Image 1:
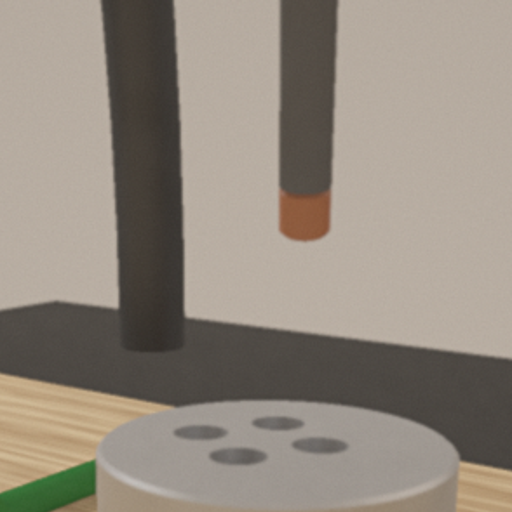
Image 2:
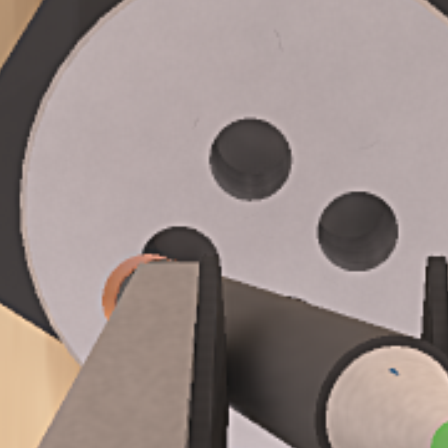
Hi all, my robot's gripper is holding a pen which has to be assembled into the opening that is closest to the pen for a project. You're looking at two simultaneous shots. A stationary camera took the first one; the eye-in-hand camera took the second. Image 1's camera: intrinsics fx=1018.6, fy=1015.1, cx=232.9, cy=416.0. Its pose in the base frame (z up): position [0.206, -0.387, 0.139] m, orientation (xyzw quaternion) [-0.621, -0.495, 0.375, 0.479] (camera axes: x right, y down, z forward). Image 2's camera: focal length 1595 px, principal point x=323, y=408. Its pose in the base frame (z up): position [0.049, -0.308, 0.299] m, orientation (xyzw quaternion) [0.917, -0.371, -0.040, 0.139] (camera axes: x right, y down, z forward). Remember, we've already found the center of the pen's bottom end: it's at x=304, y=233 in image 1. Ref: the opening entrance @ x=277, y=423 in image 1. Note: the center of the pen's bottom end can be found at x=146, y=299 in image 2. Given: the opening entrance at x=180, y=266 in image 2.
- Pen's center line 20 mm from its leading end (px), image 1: x=306, y=133
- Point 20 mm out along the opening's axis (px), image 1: x=280, y=328
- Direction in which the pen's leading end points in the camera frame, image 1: [0.02, 0.85, 0.53]
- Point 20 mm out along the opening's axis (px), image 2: x=171, y=298
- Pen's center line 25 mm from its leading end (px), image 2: x=193, y=321
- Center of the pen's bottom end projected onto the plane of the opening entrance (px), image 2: x=168, y=236
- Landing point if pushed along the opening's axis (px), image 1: x=299, y=424

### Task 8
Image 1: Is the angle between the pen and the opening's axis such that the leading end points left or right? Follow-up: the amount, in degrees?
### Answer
1° right

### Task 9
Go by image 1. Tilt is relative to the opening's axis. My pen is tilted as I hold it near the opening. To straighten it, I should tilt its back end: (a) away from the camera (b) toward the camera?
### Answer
a

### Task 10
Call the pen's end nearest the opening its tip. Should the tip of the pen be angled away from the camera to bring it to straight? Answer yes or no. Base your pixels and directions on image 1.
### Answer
no

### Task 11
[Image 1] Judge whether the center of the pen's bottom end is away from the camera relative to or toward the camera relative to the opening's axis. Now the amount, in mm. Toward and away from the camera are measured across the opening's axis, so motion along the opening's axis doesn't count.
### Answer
1 mm toward

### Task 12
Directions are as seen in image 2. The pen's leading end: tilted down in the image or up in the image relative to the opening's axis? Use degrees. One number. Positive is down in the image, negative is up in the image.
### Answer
7

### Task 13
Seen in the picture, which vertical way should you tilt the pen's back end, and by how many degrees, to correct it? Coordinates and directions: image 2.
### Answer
Down, 7°
